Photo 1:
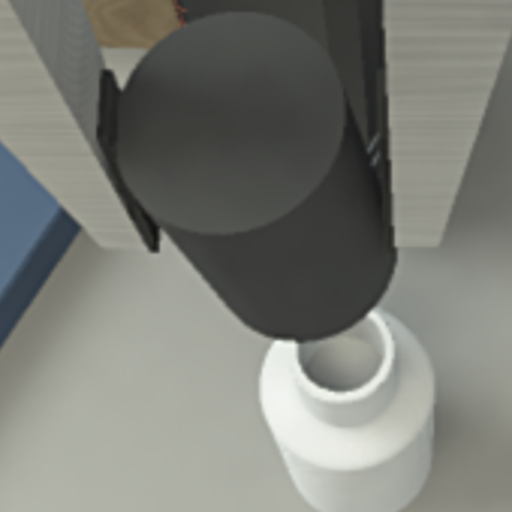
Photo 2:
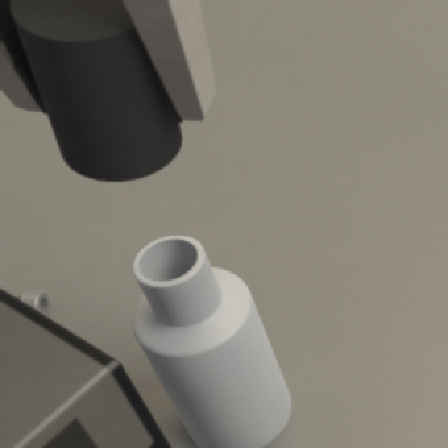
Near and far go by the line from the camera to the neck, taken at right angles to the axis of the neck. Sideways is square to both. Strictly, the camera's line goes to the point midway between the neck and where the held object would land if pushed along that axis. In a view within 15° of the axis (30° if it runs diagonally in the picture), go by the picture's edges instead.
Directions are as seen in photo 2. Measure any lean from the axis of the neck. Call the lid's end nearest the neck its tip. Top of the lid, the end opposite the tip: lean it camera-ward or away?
Away
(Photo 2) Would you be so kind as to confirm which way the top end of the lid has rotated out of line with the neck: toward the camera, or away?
Toward
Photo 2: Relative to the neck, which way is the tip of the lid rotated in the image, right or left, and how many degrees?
Left, 7 degrees
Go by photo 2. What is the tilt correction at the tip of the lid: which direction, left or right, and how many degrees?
Right, 7°
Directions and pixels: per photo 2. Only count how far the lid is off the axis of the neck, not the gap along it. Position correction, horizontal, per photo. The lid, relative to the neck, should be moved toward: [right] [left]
Left
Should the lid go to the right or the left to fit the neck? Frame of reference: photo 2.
It should go to the left.
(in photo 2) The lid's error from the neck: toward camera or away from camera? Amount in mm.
Toward camera, 1.5 mm.
